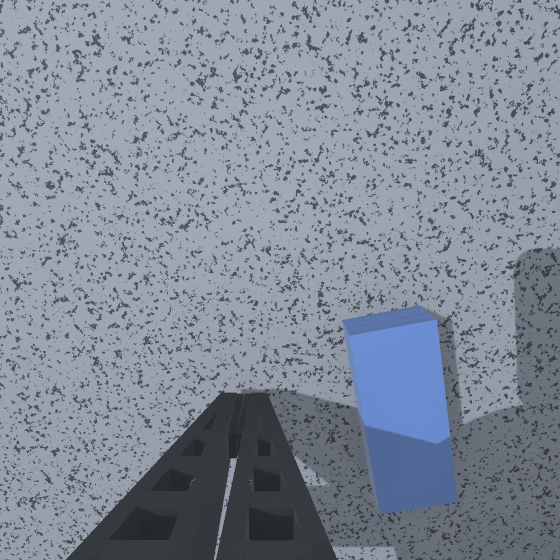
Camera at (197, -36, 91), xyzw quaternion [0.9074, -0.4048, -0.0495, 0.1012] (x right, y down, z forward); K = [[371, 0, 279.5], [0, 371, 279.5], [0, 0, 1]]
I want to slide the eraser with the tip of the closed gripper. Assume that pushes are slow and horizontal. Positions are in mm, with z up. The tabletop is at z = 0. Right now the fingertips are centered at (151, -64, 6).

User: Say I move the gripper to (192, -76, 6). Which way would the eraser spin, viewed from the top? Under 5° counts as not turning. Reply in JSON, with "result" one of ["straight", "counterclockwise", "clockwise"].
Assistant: {"result": "clockwise"}
